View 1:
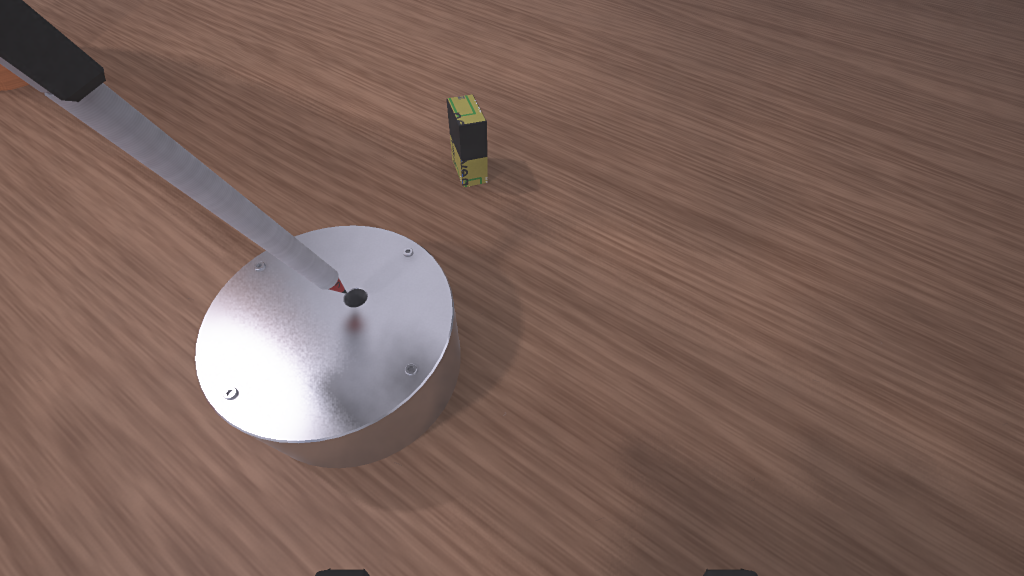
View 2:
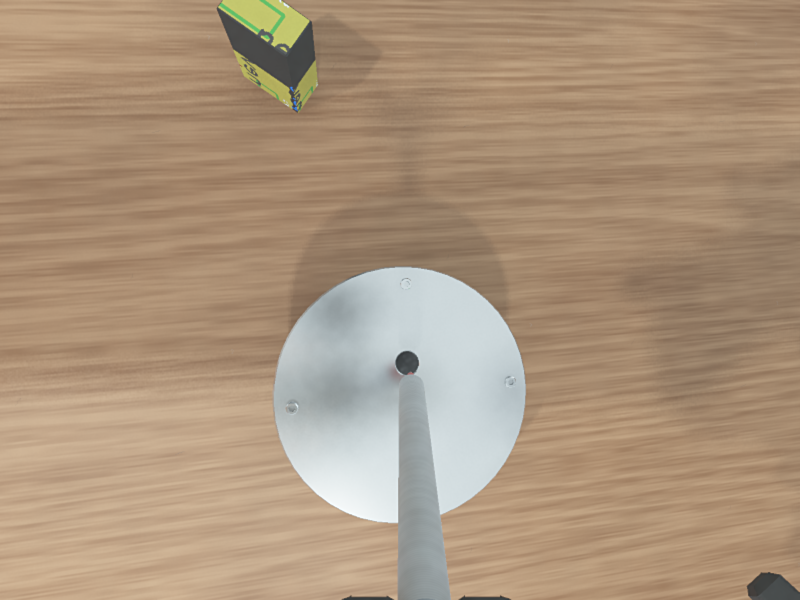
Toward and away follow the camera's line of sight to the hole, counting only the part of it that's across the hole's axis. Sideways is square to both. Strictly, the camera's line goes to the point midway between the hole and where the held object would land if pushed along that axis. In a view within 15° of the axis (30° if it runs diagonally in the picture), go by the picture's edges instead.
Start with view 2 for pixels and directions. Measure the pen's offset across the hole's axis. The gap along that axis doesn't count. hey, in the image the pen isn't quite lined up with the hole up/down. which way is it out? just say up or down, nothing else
down
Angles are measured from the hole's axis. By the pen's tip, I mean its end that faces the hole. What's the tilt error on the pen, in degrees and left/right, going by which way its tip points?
8° right
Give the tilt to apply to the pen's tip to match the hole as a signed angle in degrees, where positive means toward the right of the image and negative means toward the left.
-8°
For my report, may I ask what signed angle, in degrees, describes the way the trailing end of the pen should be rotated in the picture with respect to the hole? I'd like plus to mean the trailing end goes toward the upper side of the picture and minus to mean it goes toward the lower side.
+15°
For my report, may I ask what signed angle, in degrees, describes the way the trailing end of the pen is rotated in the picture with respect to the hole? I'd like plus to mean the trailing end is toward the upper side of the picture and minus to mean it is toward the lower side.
-15°
